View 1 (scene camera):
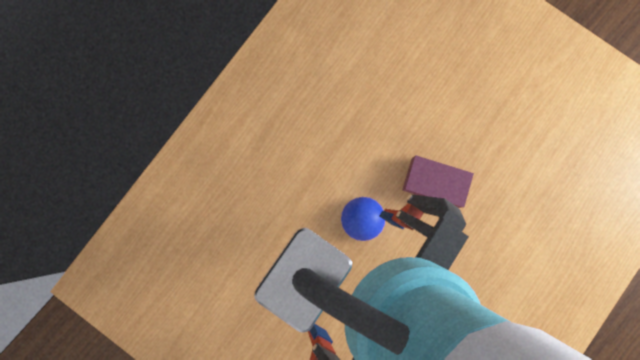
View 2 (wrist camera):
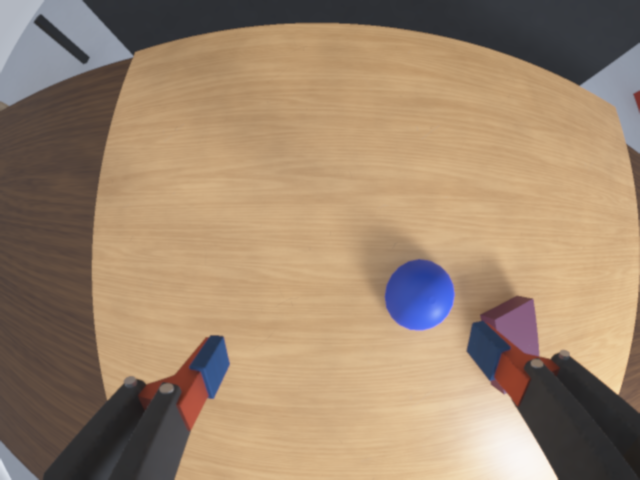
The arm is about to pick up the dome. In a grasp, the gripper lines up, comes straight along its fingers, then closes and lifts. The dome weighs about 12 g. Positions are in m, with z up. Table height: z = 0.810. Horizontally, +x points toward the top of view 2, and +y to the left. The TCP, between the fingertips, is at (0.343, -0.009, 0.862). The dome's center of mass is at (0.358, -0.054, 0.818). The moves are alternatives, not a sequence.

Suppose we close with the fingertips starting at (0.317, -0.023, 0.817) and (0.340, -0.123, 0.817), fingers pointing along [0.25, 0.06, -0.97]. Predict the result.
A finger hits the plastic block on the way in.

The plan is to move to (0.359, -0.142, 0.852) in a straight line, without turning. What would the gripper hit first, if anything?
Nothing
